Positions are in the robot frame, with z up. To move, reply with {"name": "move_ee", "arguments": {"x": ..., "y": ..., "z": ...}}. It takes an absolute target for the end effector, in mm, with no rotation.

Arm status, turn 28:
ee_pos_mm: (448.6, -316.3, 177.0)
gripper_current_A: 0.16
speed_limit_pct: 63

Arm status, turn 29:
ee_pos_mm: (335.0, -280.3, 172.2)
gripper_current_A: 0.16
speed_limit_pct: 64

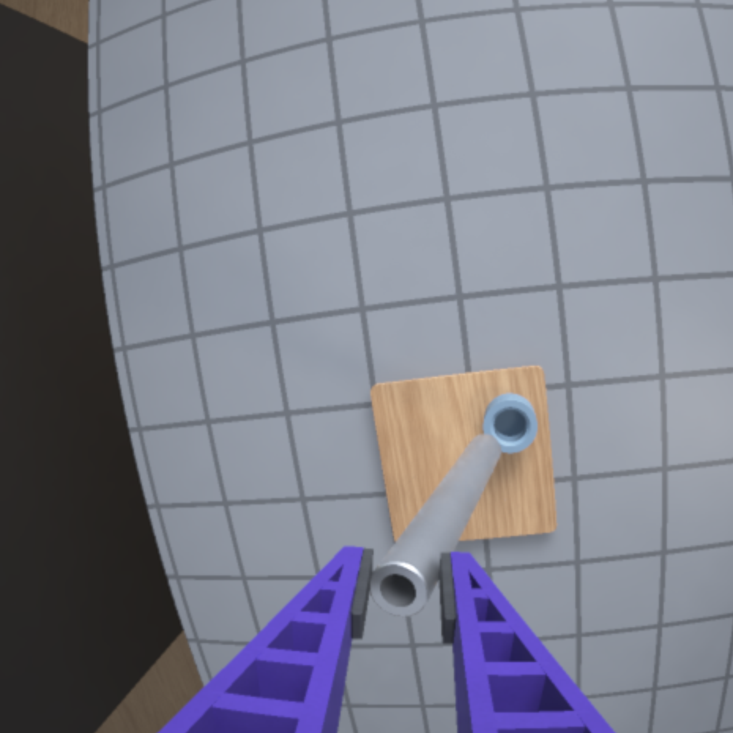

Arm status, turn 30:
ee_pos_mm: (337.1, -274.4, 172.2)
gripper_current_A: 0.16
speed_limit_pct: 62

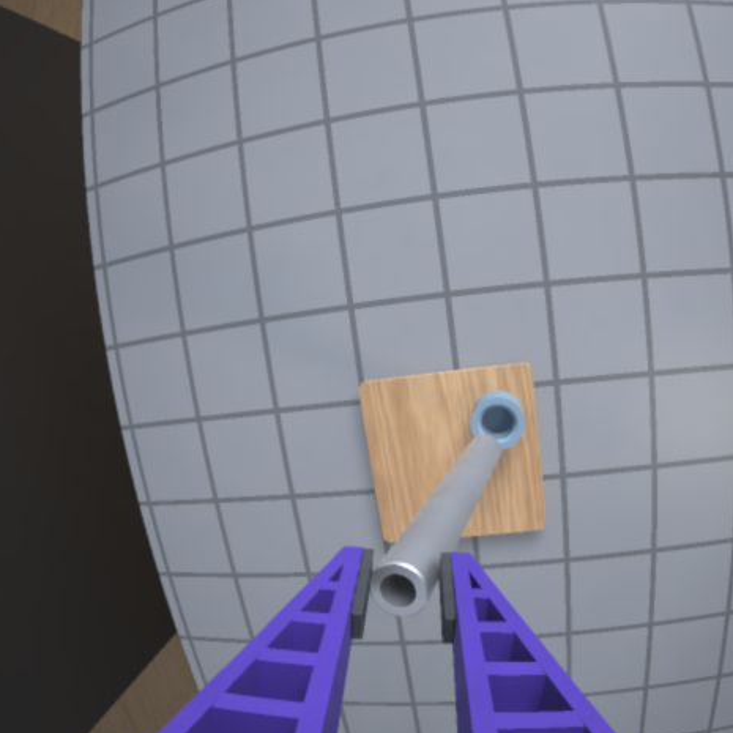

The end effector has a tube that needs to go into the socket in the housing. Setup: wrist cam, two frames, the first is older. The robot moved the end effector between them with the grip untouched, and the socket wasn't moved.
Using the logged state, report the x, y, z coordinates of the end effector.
(337.1, -274.4, 172.2)

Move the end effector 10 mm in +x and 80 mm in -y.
{"name": "move_ee", "arguments": {"x": 347.1, "y": -354.4, "z": 172.2}}
